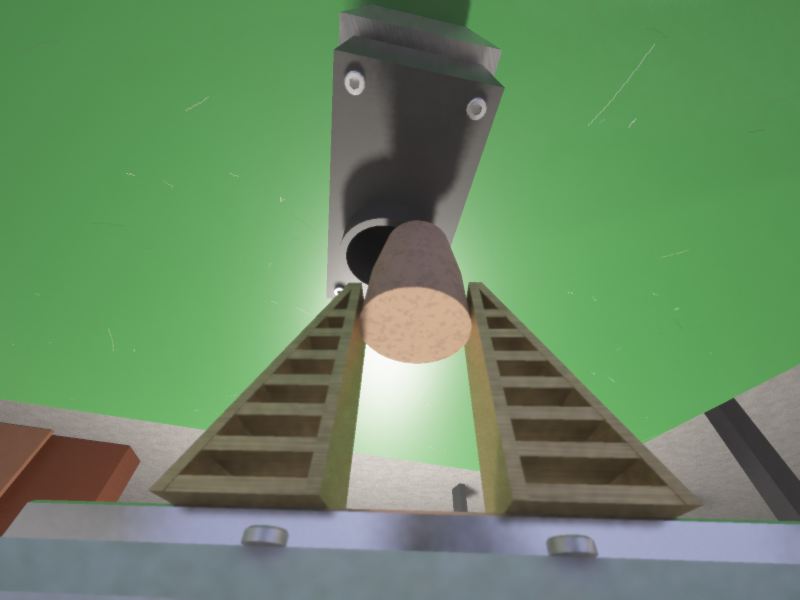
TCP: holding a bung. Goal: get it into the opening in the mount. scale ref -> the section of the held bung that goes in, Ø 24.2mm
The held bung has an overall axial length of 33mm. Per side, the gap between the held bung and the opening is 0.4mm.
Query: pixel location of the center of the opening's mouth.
(385, 259)
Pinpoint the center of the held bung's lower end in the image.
(417, 248)
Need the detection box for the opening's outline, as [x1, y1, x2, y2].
[346, 225, 424, 289]
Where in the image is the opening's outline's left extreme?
(346, 257)
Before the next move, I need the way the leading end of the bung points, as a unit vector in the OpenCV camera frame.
[0.06, -0.68, 0.73]
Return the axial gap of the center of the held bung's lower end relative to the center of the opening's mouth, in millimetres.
1.9 mm
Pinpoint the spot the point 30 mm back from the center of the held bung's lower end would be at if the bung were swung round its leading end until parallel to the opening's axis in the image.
(418, 321)
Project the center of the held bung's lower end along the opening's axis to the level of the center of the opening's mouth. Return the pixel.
(417, 245)
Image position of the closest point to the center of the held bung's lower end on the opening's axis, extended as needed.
(384, 263)
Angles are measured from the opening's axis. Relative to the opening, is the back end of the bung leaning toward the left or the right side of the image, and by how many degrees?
Toward the left side, 2 degrees
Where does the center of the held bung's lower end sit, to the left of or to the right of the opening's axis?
Right
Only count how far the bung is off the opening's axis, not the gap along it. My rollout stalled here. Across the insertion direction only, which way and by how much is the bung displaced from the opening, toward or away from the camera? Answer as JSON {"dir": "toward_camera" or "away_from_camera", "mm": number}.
{"dir": "toward_camera", "mm": 6.3}
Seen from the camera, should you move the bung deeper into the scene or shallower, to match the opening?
Deeper
